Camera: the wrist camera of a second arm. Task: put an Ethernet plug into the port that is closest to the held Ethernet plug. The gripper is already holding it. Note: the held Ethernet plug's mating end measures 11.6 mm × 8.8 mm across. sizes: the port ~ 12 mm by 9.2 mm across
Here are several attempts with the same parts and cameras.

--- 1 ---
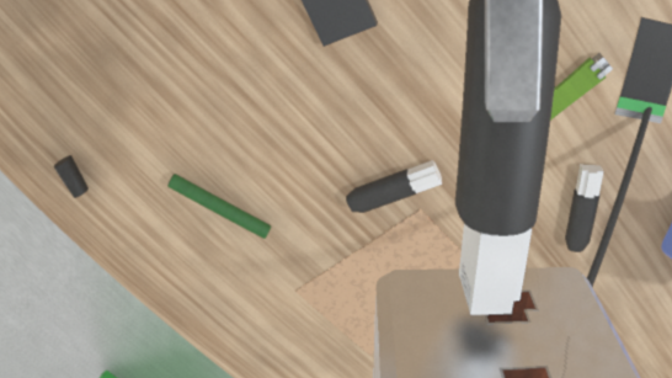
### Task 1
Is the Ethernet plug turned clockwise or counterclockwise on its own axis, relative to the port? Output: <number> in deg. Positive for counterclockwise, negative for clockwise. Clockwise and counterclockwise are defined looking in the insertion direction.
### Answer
1

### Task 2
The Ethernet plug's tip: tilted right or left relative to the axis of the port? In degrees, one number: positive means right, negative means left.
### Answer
0

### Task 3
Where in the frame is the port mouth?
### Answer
(501, 301)

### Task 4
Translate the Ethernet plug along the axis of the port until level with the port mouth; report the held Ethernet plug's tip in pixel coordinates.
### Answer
(480, 316)

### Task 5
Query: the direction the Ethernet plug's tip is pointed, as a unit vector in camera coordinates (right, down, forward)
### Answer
[0.00, 0.91, 0.41]

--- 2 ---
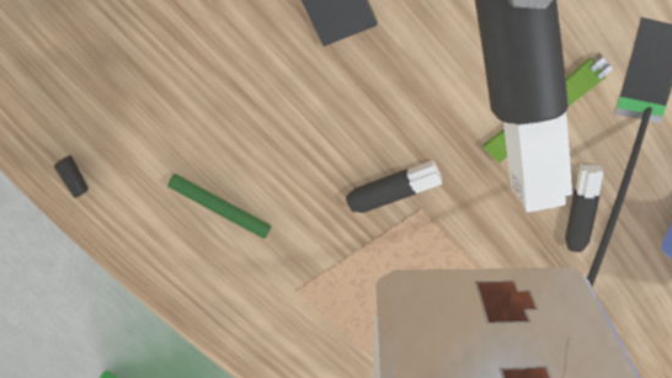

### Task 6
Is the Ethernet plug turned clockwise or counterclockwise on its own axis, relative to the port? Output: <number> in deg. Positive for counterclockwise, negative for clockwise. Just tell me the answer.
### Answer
0

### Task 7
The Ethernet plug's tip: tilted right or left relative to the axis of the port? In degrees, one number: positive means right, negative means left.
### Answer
12

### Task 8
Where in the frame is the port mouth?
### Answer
(501, 301)

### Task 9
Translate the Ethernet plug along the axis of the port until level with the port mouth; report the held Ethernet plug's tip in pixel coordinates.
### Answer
(522, 285)

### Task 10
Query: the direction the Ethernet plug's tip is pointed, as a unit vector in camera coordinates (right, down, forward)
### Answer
[0.19, 0.92, 0.34]

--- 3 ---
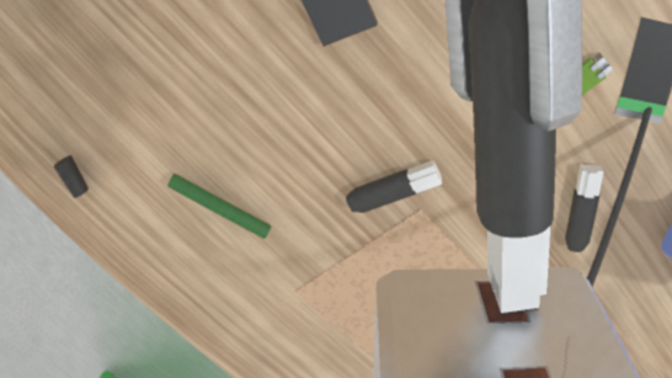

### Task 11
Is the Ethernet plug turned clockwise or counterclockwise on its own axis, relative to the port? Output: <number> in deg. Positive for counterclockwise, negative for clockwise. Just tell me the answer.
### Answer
1

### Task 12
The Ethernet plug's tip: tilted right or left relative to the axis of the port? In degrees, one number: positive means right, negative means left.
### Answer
6

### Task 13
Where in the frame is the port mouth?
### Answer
(501, 301)

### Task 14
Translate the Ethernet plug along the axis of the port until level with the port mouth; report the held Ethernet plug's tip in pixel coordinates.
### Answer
(510, 300)

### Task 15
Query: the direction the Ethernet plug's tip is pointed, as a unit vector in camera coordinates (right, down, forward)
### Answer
[0.11, 0.91, 0.41]

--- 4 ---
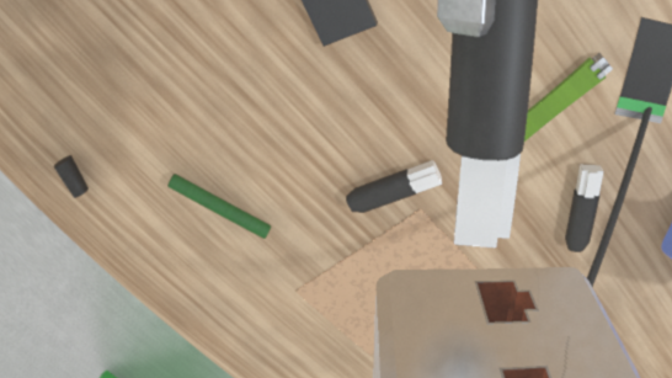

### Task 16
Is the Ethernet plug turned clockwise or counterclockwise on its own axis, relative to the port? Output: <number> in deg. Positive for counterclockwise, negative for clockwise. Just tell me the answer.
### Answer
-10

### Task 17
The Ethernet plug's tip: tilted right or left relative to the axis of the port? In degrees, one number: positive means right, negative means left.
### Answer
0

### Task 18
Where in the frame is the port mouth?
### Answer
(501, 301)

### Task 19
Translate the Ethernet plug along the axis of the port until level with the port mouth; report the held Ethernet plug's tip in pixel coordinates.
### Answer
(466, 299)

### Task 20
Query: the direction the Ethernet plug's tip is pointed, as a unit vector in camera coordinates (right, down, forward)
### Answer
[0.00, 0.91, 0.42]

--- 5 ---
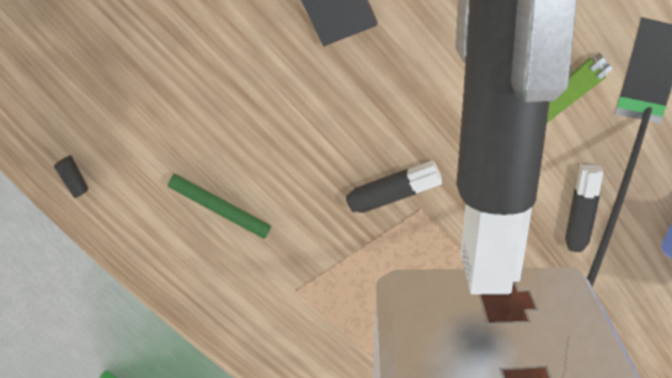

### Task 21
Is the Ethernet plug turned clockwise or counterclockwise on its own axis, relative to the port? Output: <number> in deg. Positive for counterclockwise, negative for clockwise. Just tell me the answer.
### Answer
0

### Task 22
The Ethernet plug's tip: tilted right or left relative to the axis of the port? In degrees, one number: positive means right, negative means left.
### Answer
0

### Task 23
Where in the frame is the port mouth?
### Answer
(501, 301)

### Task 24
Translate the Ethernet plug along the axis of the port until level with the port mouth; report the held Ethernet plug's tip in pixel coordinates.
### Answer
(479, 307)

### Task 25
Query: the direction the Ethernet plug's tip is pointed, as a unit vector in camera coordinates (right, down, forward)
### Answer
[-0.01, 0.91, 0.42]

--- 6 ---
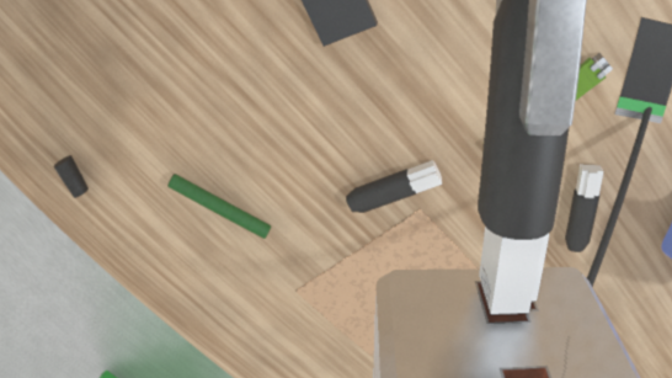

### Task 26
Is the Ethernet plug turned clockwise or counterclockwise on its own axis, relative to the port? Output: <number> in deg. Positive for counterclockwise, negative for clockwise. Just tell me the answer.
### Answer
0

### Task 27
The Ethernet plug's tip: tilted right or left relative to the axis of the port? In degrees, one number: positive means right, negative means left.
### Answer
0

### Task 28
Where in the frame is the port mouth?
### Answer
(501, 301)

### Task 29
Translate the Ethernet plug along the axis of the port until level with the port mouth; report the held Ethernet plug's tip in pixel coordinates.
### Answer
(501, 301)

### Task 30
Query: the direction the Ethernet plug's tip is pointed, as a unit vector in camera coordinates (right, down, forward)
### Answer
[0.00, 0.91, 0.42]

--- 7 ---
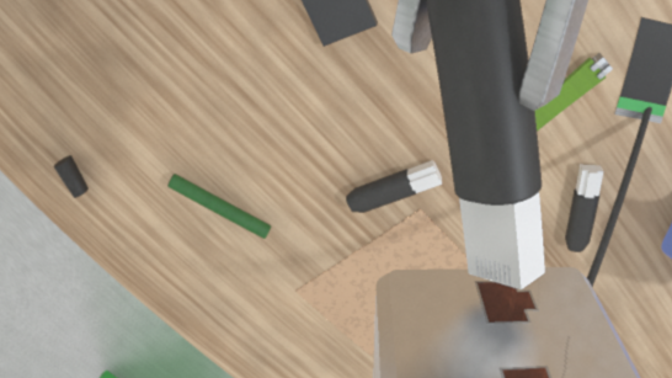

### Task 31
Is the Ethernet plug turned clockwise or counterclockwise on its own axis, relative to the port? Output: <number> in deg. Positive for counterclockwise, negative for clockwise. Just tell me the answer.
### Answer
39

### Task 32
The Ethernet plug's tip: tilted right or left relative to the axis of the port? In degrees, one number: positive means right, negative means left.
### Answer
13

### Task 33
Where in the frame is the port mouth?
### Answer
(501, 301)

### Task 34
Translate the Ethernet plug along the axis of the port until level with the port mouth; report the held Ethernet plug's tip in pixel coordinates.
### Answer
(501, 301)

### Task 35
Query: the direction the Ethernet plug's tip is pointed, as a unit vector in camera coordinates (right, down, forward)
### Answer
[0.18, 0.95, 0.26]

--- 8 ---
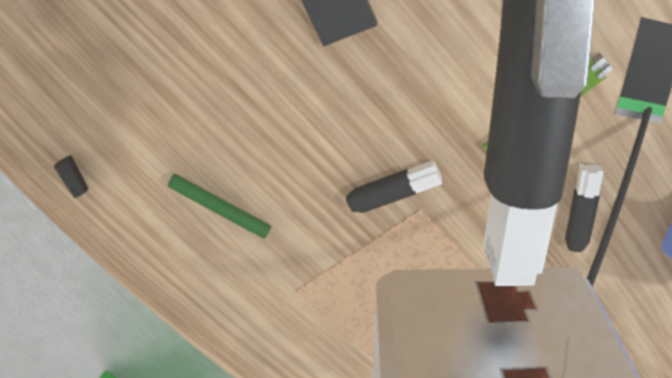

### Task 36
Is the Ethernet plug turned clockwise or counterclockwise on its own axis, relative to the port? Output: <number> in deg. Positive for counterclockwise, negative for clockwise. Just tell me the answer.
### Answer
0

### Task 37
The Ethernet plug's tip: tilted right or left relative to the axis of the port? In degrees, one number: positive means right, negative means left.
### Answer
-2

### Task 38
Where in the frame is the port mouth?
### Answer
(501, 301)

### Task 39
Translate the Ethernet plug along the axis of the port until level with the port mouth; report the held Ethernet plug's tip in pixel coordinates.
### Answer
(501, 300)

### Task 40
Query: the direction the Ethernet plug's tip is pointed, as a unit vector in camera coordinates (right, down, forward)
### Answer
[-0.02, 0.89, 0.45]
